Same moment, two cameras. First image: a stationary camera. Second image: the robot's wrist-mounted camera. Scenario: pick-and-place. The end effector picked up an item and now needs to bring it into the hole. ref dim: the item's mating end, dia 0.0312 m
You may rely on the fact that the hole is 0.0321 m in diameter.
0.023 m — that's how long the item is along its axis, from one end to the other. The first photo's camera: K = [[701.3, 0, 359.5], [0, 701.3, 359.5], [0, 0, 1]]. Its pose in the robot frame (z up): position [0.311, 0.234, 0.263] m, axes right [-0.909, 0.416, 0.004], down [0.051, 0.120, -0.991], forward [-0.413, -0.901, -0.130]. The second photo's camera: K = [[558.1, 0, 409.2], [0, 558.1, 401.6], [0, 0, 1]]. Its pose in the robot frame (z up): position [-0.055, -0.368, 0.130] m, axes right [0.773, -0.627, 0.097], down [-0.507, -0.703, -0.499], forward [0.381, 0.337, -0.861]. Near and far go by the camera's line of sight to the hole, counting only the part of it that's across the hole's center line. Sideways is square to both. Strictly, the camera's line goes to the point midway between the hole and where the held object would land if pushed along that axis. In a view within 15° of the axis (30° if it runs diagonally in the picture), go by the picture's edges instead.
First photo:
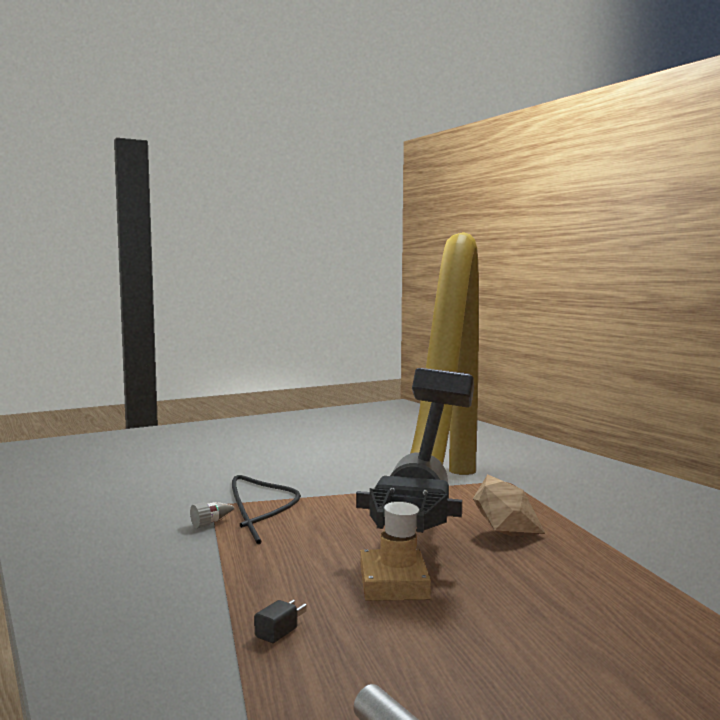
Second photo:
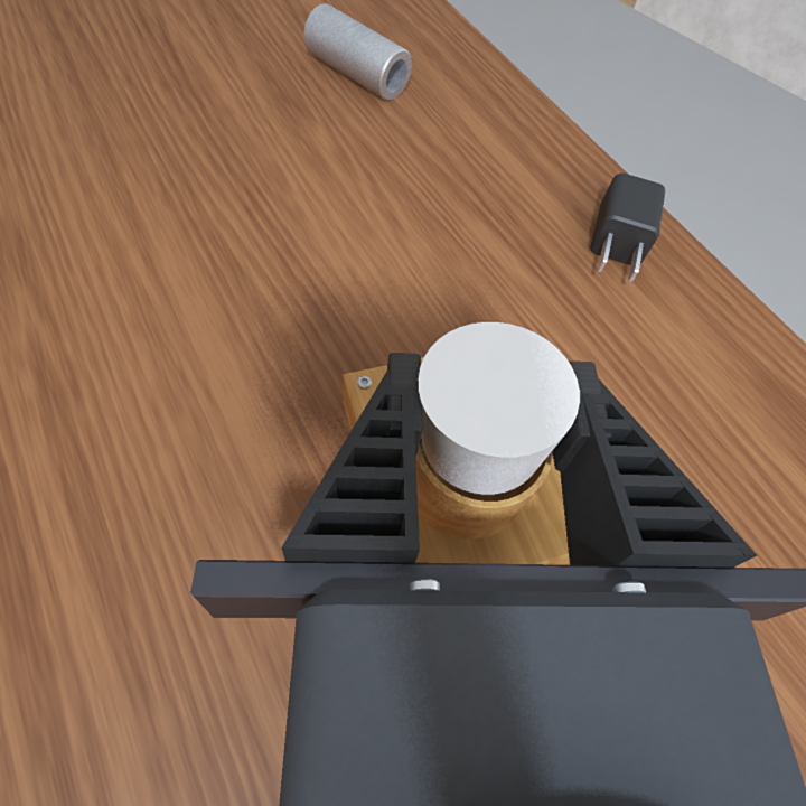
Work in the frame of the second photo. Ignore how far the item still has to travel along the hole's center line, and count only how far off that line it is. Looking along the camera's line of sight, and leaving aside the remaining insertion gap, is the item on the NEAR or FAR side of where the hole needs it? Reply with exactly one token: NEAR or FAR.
NEAR
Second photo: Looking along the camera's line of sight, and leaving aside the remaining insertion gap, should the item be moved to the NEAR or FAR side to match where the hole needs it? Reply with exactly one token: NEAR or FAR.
FAR
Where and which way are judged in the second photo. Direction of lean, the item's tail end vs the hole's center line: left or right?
left
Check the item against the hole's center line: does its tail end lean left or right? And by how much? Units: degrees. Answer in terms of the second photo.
left, 4°
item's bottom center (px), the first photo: [400, 531]
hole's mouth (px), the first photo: [398, 534]
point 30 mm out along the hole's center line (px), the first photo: [399, 504]
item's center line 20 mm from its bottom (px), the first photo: [401, 511]
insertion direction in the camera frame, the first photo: [0.00, 0.99, 0.13]
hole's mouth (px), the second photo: [483, 439]
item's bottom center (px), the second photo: [482, 437]
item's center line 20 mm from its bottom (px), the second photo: [496, 392]
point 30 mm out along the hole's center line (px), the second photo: [515, 373]
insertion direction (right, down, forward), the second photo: [-0.10, 0.50, 0.86]
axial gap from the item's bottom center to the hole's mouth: 4 mm
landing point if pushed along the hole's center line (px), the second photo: [479, 444]
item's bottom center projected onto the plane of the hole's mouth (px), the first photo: [400, 534]
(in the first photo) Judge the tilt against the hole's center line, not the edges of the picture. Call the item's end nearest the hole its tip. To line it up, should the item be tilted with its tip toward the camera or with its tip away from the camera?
Tilt it 2° with its tip toward the camera.
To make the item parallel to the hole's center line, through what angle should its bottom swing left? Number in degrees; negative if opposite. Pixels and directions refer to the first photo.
-3
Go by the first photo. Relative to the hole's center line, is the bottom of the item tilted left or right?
left
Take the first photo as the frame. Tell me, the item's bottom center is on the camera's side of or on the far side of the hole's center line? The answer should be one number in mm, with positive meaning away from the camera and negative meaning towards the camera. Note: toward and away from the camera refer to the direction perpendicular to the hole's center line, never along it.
1
